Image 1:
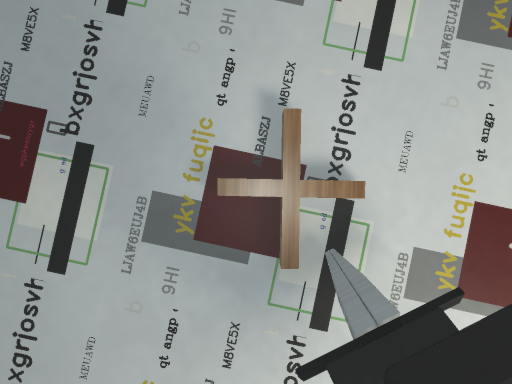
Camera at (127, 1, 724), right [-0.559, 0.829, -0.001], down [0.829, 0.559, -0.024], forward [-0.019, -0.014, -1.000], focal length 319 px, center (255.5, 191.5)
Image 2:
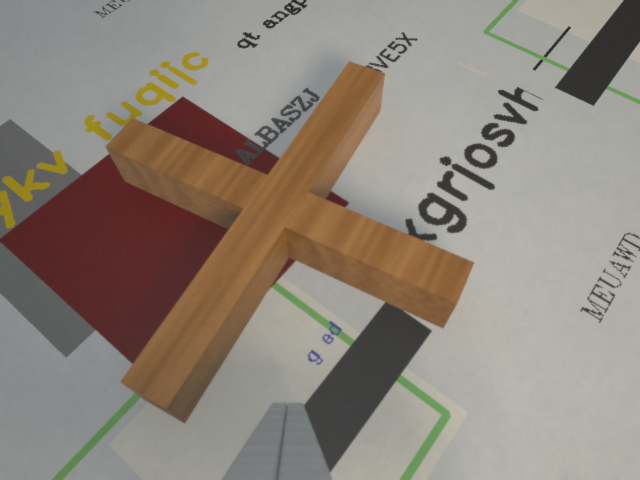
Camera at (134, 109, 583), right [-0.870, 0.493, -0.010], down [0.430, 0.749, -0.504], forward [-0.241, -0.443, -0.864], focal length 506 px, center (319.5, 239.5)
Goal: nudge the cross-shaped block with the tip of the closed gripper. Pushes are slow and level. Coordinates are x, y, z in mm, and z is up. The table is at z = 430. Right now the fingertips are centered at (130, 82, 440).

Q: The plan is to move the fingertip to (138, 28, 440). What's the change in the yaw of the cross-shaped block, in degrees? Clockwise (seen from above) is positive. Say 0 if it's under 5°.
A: 21
